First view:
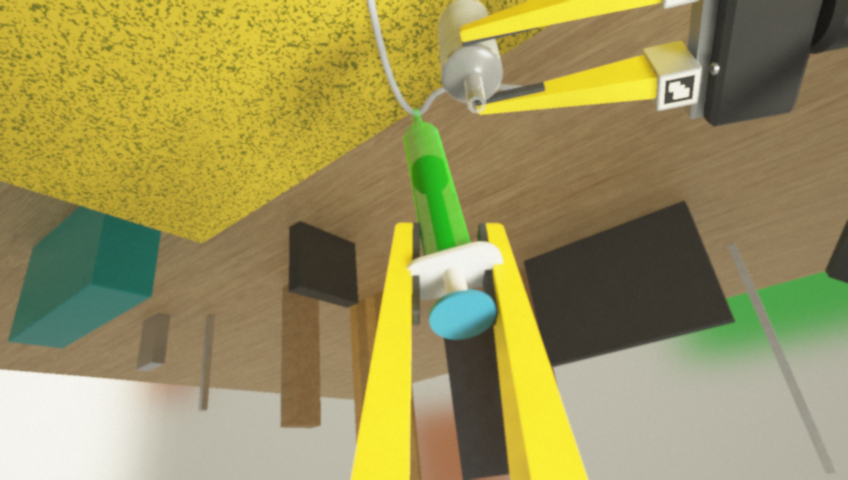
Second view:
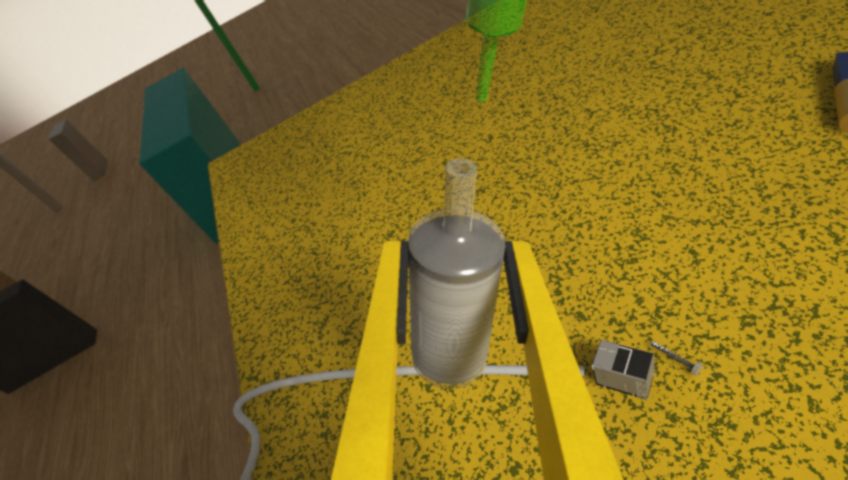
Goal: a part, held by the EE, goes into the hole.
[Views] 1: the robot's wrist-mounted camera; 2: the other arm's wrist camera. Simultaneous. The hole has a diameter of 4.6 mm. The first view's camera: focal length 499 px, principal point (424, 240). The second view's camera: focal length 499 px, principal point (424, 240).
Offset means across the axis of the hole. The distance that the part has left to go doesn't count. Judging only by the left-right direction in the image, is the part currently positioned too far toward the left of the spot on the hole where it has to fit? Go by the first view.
Yes
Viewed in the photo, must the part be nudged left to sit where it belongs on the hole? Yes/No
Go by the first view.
No
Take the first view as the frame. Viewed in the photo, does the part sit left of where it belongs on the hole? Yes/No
Yes
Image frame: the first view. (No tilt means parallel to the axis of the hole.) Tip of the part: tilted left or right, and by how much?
Left by 6.7°
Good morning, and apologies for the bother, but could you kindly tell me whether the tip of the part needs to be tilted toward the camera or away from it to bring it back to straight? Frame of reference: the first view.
Toward
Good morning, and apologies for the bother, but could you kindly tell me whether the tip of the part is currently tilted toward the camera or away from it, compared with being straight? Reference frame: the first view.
Away
